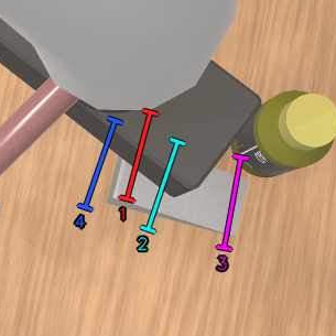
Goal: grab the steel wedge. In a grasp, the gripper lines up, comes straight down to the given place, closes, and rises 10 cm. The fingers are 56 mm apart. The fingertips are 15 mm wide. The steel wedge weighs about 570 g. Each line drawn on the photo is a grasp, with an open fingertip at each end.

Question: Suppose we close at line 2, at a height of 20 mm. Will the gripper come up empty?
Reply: No
